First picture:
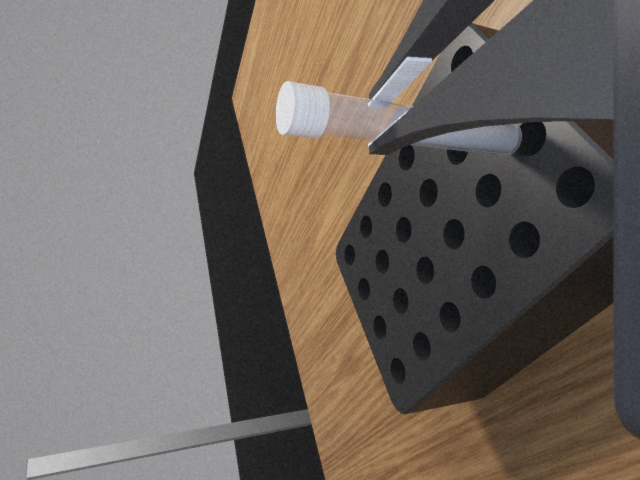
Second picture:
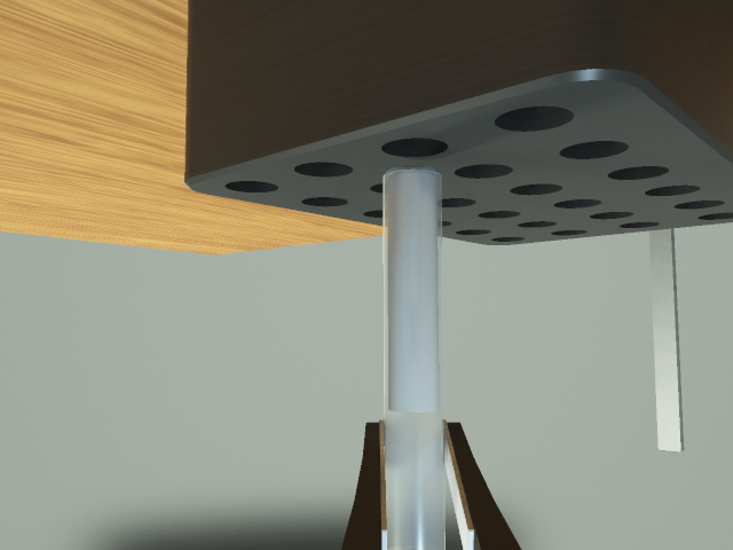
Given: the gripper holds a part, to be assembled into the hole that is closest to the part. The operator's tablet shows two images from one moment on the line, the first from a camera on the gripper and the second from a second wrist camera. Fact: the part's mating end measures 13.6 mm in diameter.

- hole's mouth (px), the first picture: (529, 137)
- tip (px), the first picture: (509, 139)
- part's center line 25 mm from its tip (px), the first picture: (463, 132)
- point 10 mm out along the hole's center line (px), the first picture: (511, 135)
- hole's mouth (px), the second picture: (414, 148)
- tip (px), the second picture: (412, 172)
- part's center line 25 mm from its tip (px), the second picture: (412, 279)
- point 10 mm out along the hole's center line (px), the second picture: (415, 192)
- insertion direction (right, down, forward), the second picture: [-0.01, -1.00, 0.08]
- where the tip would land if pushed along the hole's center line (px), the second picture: (412, 155)
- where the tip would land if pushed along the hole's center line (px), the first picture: (516, 140)

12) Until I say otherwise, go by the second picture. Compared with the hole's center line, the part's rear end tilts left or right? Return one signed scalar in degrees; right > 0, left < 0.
0

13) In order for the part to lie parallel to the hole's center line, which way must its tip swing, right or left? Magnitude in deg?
0°

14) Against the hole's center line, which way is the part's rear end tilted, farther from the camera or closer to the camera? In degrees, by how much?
0°

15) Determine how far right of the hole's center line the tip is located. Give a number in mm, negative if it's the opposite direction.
-0.6

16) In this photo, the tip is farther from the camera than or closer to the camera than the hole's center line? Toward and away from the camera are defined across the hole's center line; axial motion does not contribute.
farther

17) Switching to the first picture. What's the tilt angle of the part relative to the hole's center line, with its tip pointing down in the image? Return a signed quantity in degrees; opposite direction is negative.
0
